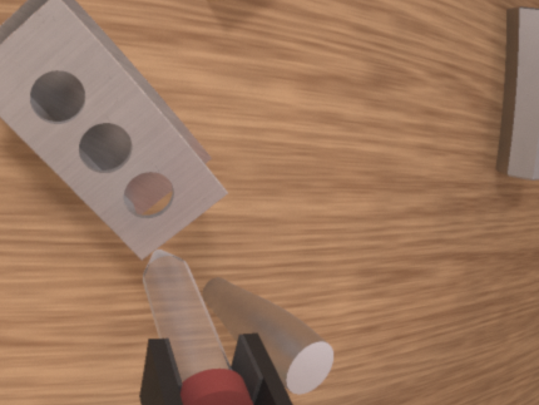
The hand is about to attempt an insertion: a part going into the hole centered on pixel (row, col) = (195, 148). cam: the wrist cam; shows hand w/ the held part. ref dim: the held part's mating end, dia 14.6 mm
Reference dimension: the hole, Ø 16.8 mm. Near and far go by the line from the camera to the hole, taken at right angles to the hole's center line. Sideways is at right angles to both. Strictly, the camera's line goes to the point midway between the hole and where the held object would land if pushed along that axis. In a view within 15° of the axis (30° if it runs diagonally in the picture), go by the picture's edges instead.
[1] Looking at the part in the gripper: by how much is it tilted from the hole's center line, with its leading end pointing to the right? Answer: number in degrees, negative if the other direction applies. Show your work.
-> Leading end at (158, 254)
50 mm back along its center line: (194, 356)
If it were straight, that would be at (192, 359)
The difference has a component of 2.9 px to the right
At about 4.04 px/mm, that's 2.9 / 4.04 = 0.7 mm
Its back end leans asin(0.7 / 50) = 1° that way, so its leading end points to the left
Answer: -1

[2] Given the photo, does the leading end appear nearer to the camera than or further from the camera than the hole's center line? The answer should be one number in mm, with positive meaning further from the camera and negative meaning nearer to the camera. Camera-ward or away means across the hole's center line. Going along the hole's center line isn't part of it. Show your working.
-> Leading end at (158, 254), hole at (148, 195)
Gap along the axis ≈ 11.4 mm
Pushed straight in, it lands at (152, 236)
Its miss has a component of 39.4 px further from the camera
Scale that way ≈ 2.61 px/mm
Offset = 39.4 / 2.61 = 15.1 mm
Answer: 15.1
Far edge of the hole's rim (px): (156, 216)
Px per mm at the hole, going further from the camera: 2.7
